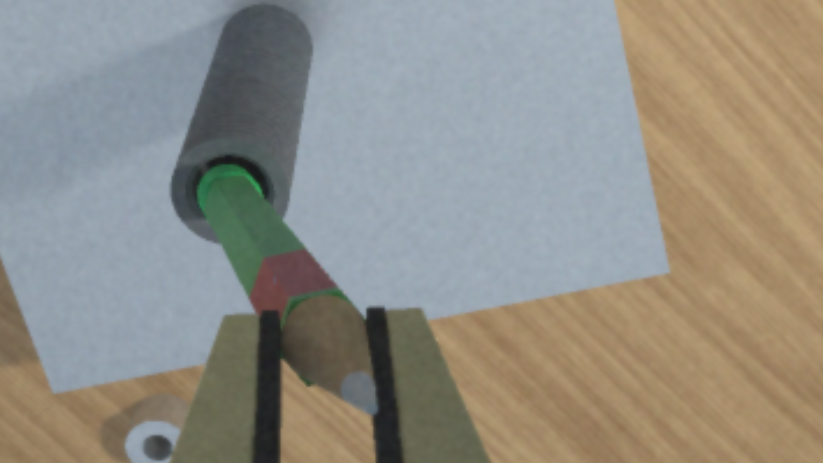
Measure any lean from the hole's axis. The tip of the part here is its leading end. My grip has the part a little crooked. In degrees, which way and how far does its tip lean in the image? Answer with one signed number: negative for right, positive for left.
8°
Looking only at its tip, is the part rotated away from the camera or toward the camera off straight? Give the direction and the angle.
Away from the camera, 22°
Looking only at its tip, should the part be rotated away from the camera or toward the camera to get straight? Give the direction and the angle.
Toward the camera, 22°
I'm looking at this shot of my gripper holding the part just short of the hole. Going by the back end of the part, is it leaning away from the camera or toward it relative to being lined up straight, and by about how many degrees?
Toward the camera, 22°
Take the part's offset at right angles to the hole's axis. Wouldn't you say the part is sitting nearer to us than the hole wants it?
Yes
